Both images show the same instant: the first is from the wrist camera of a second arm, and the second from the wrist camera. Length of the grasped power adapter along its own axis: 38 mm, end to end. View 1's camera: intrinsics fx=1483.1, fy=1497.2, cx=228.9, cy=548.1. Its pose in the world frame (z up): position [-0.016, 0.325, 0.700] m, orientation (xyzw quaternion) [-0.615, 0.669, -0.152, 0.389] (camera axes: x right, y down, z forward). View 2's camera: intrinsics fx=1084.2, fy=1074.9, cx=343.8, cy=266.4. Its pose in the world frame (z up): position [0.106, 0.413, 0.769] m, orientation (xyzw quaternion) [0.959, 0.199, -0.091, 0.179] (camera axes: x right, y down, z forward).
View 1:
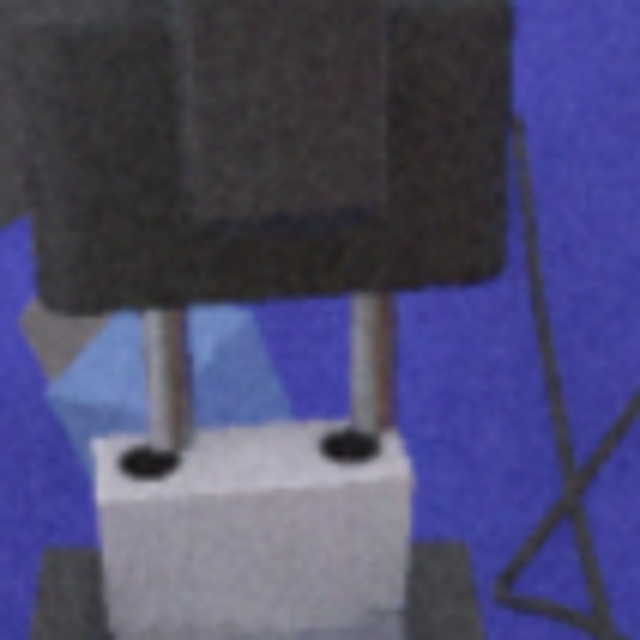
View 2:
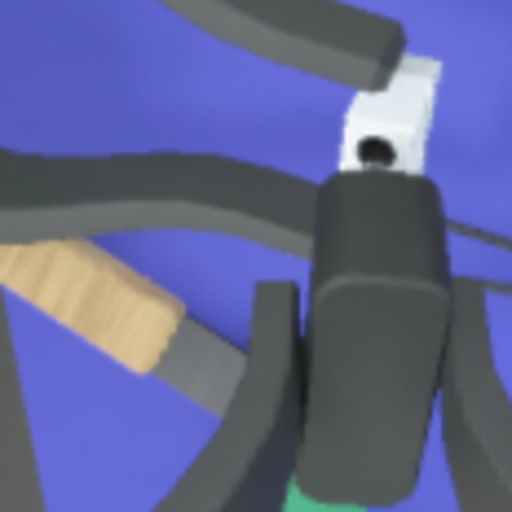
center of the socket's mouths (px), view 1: (250, 454)
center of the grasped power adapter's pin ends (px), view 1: (274, 438)
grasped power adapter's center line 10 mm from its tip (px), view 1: (270, 334)
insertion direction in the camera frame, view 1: [0.02, 0.78, 0.62]
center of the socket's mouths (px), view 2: (368, 205)
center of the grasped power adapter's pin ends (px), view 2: (366, 223)
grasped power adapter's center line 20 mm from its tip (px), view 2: (367, 310)
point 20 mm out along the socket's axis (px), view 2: (335, 285)
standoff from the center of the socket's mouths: 0.001 m
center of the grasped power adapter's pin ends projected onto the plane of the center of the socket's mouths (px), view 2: (368, 218)
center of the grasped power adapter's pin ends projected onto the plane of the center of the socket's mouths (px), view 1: (274, 450)
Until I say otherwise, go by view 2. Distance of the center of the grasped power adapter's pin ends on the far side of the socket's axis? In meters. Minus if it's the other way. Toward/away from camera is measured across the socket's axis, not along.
0.002
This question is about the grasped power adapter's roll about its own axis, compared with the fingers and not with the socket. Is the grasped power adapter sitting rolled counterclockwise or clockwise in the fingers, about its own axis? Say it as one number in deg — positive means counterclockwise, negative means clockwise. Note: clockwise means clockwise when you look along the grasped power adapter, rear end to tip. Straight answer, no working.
-7
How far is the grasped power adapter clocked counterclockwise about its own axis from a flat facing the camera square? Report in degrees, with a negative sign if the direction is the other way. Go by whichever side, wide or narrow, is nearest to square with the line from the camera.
-7
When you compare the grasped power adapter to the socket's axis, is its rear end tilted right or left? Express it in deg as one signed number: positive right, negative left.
13
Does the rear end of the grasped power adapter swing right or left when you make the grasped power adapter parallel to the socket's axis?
left
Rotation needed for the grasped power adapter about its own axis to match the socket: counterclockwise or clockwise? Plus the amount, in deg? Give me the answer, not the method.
0 degrees
